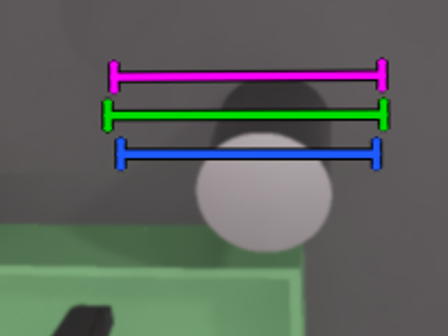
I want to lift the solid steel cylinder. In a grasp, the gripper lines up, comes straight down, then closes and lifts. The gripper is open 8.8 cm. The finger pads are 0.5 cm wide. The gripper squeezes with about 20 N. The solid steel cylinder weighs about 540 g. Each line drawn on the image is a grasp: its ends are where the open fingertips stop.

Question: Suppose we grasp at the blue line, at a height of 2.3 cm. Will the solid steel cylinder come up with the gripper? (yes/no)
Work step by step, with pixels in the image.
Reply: Open fingertips: (120, 153) and (376, 153)
Way in: clear.
The fingers overlap it by 2.8 cm from their tips.
Width at the pads: 4.1 cm
Once gripped, the pads press on it head-on.
Weight: about 540 g
Center of mass: (269, 158), 0.0 cm horizontally from the middle of where it's gripped
The pads can hold that.
Answer: yes
